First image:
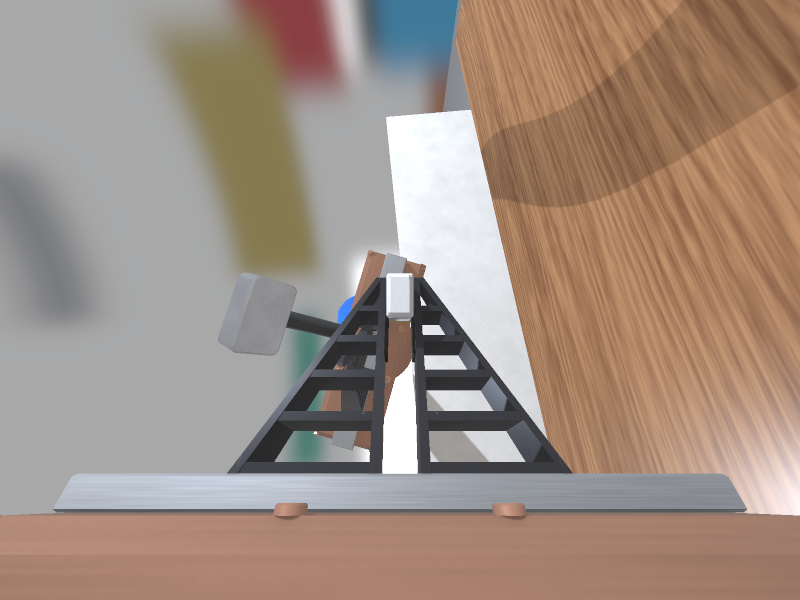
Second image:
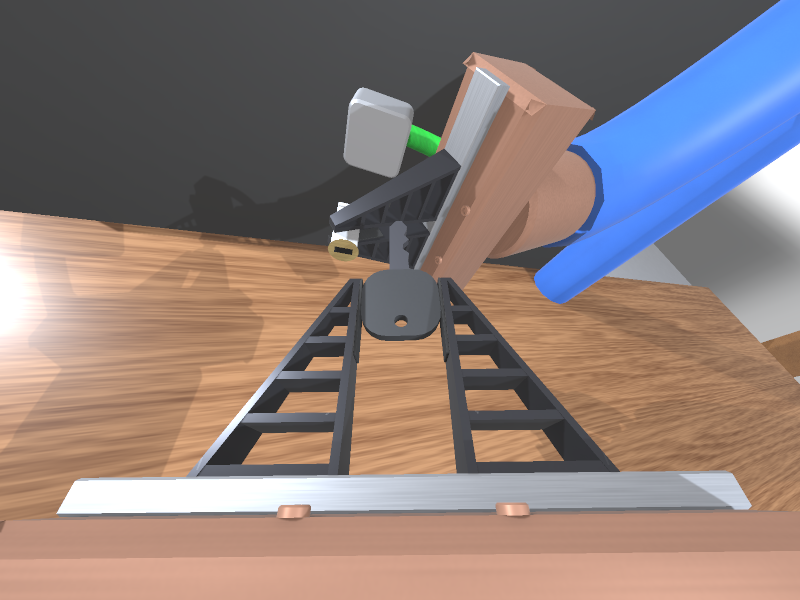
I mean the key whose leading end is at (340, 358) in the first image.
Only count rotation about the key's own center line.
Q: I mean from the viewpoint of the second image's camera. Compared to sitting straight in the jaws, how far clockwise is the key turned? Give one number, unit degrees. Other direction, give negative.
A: 0
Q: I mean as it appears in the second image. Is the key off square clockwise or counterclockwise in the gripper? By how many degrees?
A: 0 degrees
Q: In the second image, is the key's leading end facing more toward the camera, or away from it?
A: Away
